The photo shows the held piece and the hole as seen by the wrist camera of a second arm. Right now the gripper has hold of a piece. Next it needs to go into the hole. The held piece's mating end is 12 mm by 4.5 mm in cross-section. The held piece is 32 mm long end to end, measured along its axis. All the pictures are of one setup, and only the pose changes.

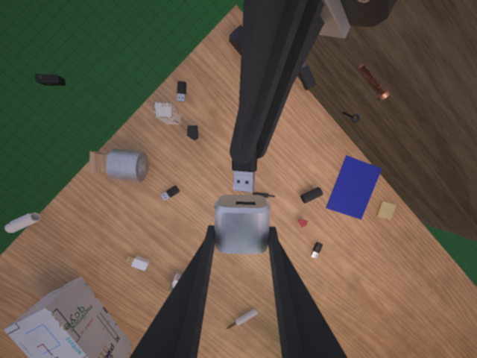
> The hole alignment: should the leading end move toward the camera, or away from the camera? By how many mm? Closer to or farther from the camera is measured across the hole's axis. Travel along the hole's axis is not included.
1 mm away
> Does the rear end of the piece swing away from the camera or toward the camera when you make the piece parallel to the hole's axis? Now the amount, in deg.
7° toward
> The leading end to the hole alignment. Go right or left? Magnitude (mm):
1 mm right
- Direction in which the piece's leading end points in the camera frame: [-0.02, 0.98, 0.20]

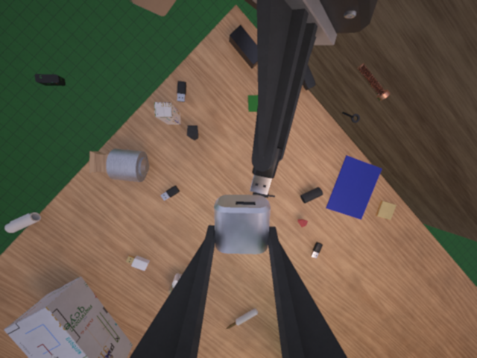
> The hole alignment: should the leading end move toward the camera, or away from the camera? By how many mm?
12 mm toward
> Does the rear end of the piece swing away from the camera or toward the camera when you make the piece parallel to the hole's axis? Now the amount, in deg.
0°
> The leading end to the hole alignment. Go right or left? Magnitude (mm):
8 mm left
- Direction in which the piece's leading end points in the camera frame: [-0.21, 0.92, 0.33]

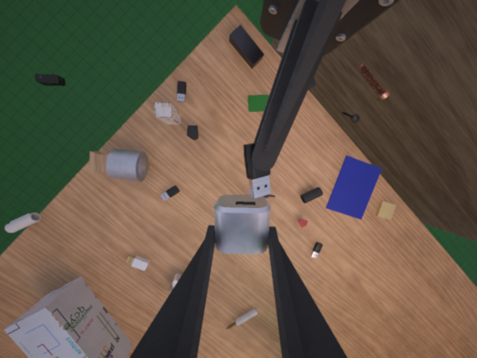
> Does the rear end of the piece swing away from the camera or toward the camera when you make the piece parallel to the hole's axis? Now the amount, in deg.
4° toward
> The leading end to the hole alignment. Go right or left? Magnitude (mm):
9 mm left
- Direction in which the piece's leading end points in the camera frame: [0.14, 0.96, 0.24]

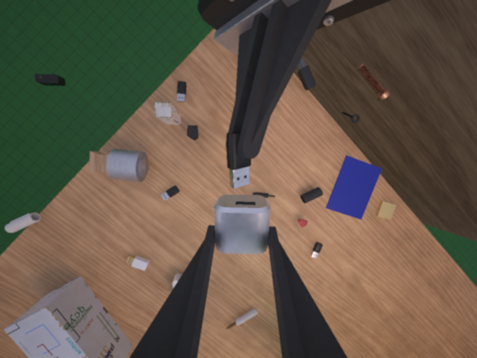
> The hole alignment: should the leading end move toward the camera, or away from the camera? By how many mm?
1 mm toward
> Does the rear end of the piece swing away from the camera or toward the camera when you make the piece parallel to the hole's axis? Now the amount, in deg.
3° away
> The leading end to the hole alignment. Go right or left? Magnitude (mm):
4 mm right
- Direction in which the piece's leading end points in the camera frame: [0.03, 0.93, 0.36]

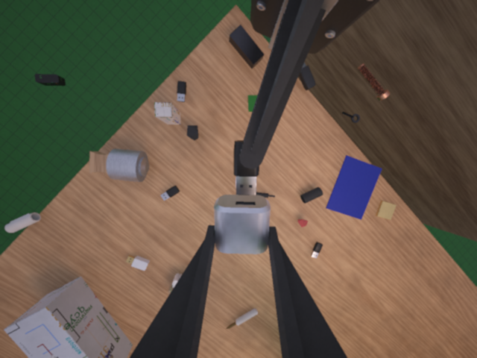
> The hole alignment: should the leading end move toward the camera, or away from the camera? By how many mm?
0 mm
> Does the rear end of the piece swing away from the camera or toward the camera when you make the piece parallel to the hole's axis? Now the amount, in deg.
0°
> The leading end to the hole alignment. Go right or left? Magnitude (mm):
0 mm
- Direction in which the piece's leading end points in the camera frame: [-0.01, 0.95, 0.32]

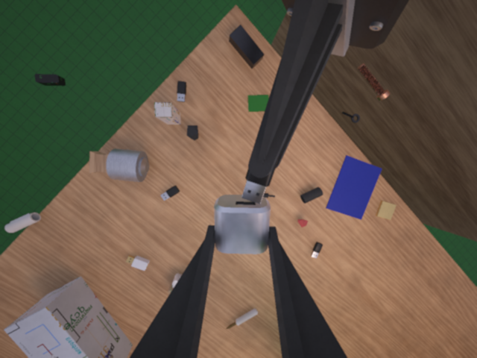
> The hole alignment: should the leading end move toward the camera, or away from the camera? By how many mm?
0 mm
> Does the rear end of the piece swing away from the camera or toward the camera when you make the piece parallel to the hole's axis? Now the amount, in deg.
1° toward
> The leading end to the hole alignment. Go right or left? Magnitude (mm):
3 mm left
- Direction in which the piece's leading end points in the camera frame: [-0.27, 0.91, 0.30]

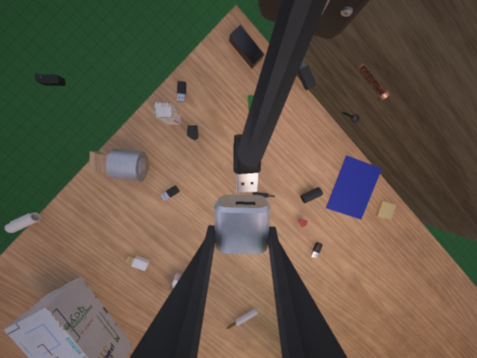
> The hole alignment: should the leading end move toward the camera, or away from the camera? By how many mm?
5 mm away
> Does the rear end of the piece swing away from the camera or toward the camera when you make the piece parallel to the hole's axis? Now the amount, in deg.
6° away
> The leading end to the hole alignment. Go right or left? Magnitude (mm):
0 mm
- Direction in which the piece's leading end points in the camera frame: [0.00, 0.91, 0.42]

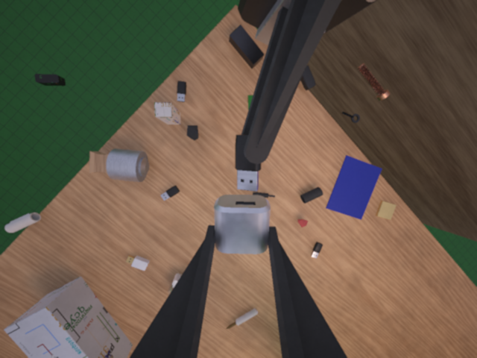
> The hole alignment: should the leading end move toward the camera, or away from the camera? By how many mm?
2 mm away
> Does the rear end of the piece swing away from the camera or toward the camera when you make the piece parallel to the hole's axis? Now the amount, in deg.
3° toward
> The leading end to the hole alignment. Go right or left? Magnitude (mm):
1 mm left
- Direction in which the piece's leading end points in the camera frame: [0.00, 0.96, 0.27]
